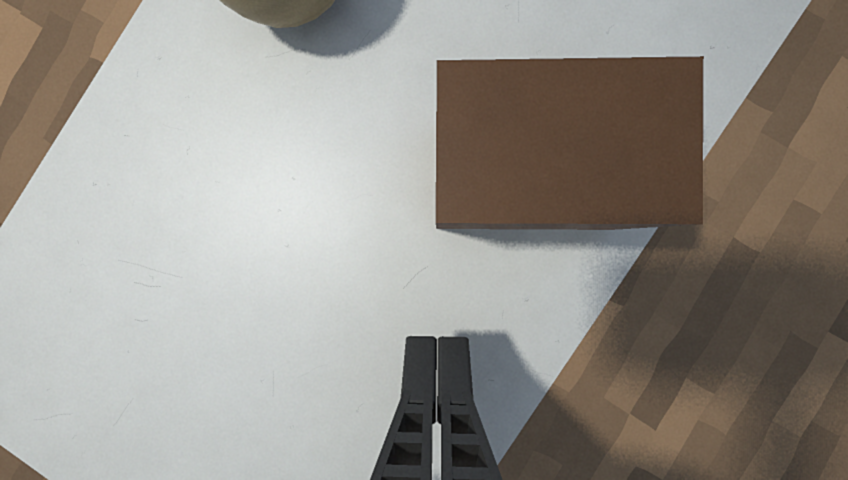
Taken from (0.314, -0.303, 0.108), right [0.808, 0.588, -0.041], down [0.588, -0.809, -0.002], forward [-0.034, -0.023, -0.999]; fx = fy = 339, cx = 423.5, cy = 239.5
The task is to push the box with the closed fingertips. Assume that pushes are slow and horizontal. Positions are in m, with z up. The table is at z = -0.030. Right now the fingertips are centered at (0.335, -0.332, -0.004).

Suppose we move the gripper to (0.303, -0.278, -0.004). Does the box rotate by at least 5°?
Yes.

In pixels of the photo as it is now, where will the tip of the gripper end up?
(455, 159)
